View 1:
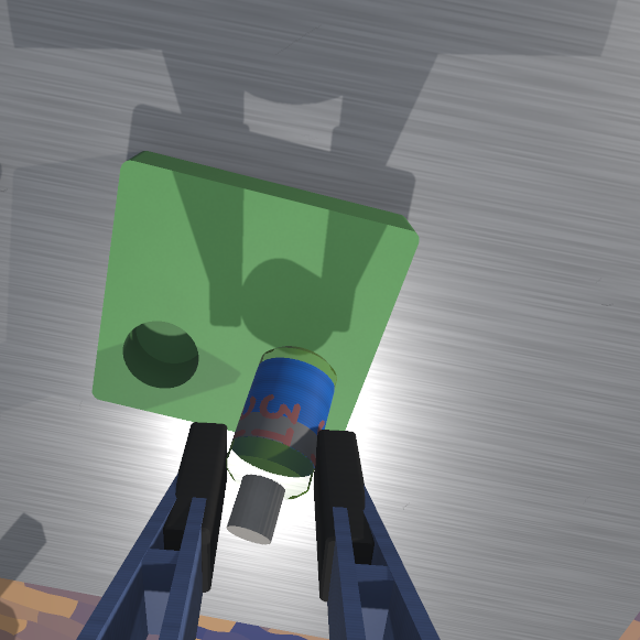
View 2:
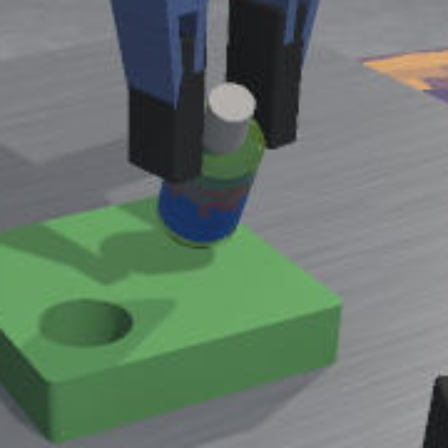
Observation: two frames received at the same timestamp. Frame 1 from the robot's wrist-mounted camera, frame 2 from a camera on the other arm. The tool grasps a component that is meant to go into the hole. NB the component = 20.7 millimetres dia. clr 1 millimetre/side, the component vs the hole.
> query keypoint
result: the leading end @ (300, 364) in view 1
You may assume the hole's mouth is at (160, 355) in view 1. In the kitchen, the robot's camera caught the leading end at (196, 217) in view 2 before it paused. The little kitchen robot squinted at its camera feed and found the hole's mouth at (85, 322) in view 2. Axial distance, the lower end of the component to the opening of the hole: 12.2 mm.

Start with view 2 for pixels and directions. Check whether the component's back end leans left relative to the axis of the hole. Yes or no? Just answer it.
no
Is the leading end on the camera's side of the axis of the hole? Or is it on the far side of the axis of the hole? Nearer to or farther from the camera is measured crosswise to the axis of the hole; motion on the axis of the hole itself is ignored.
far side
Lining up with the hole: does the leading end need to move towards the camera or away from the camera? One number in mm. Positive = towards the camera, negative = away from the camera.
31
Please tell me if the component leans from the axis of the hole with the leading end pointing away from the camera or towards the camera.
away
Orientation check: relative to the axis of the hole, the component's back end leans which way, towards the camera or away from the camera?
towards
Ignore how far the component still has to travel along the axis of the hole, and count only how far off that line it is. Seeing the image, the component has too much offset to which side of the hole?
The right
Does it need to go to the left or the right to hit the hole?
left
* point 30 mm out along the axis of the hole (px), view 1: (135, 414)
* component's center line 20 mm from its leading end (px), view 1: (279, 431)
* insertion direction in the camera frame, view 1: [0.08, -0.43, 0.90]
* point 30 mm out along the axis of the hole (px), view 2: (82, 206)
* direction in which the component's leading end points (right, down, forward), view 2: [-0.09, 0.40, 0.91]
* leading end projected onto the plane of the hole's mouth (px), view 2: (194, 261)
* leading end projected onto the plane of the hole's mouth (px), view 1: (299, 343)
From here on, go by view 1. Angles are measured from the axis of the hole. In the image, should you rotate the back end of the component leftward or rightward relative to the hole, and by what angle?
Rightward, 8.3°
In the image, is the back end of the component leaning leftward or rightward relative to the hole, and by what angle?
Leftward, 8.3°
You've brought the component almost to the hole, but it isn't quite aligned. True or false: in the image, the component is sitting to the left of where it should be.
False
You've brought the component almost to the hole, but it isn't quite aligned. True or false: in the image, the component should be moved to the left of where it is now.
True
